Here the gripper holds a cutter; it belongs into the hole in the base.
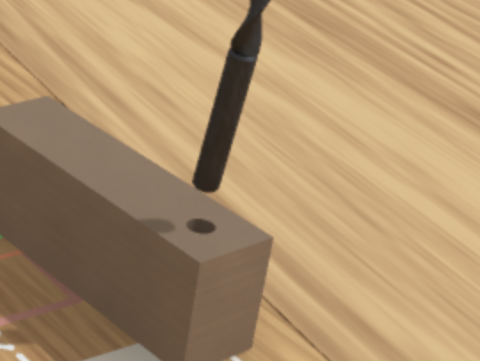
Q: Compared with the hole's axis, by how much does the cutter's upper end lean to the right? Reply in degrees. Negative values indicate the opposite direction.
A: 6
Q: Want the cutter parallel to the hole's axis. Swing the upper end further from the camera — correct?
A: yes
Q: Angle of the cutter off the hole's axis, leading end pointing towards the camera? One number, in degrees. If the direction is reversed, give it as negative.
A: -5
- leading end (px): (205, 186)
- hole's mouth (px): (200, 226)
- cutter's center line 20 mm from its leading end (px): (235, 79)
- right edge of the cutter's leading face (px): (216, 188)
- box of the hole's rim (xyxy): [185, 218, 215, 233]
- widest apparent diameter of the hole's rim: 30 px
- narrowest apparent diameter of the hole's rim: 15 px
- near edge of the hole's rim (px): (199, 233)
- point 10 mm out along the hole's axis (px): (209, 173)
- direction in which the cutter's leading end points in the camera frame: [-0.15, 0.76, 0.64]
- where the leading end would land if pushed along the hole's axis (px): (198, 227)
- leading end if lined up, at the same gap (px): (207, 185)
